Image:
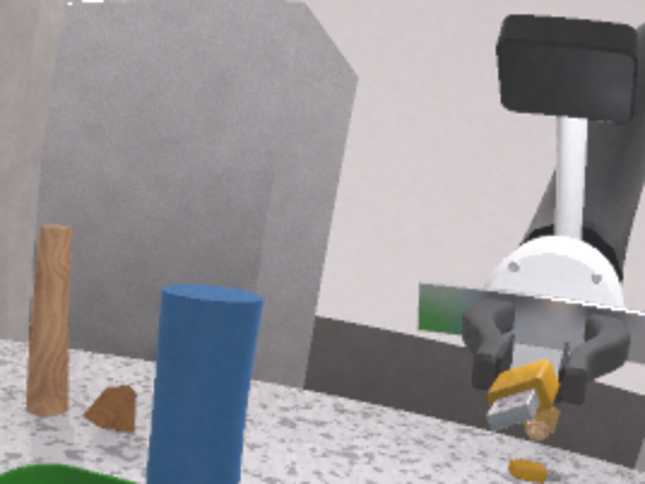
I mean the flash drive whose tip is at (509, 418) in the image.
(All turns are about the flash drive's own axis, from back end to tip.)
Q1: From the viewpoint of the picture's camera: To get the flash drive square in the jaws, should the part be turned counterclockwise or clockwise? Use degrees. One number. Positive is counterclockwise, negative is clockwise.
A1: -28
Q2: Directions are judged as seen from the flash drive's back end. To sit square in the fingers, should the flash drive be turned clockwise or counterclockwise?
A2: Counterclockwise
